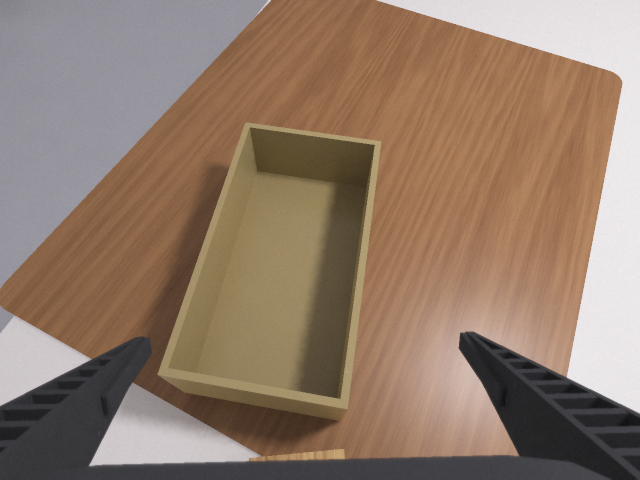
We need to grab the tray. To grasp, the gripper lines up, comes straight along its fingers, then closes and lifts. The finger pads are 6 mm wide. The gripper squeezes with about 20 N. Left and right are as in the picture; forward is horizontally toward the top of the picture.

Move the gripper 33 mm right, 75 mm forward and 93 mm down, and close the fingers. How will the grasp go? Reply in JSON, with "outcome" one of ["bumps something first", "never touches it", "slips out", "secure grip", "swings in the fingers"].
{"outcome": "secure grip"}
